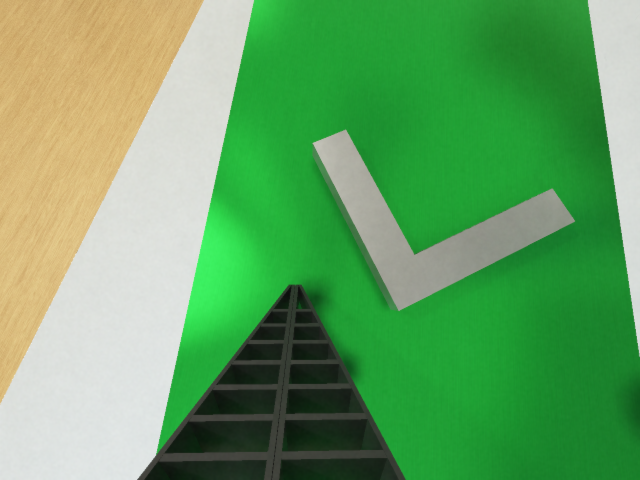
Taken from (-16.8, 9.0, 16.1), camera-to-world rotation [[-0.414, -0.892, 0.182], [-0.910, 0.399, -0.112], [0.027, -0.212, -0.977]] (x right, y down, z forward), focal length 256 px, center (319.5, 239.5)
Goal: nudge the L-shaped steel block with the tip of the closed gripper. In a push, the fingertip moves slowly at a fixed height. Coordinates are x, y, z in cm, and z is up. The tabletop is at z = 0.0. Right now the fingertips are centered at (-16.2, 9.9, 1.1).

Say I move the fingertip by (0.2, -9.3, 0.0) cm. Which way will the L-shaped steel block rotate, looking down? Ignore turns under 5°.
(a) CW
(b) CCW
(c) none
c
